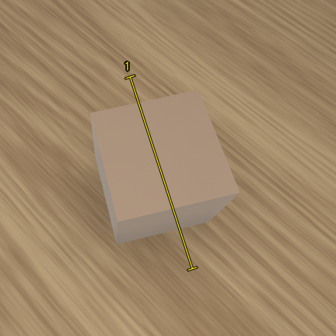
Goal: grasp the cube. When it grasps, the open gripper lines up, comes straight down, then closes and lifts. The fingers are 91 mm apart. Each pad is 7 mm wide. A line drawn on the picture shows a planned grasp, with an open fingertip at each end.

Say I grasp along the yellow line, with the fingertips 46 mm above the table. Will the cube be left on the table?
No
